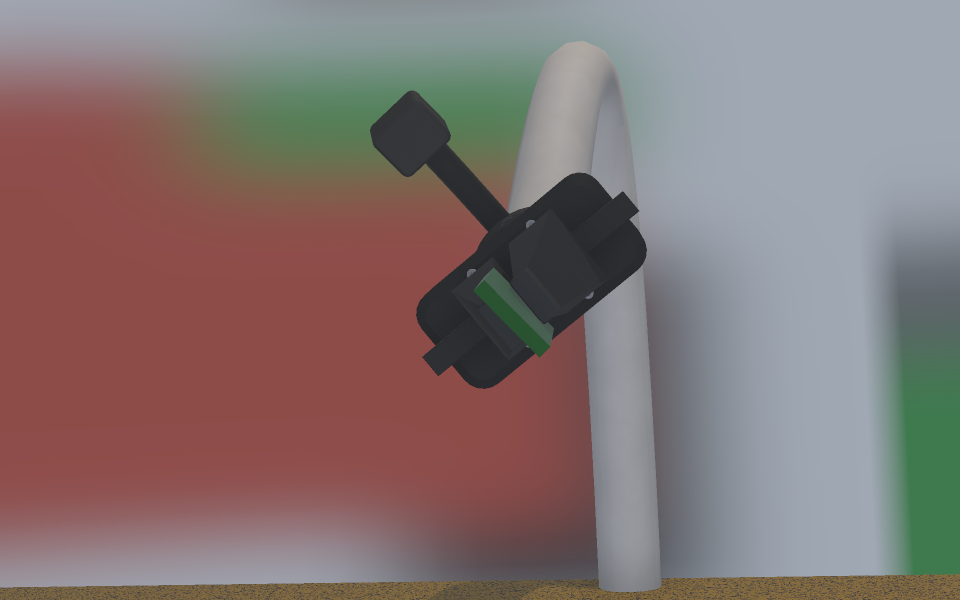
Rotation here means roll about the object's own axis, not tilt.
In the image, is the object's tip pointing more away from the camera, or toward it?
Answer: toward
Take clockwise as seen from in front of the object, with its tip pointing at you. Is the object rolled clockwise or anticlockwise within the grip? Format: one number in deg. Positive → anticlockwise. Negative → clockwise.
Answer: 5
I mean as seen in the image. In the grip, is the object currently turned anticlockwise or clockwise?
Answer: anticlockwise
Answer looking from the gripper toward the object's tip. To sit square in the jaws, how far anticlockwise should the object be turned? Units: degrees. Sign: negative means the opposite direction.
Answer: 5
